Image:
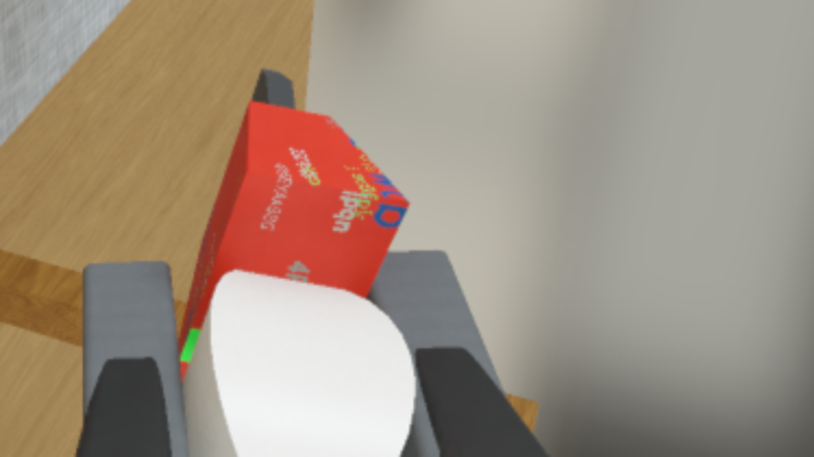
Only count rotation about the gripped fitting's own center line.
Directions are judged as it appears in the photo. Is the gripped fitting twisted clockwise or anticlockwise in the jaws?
clockwise
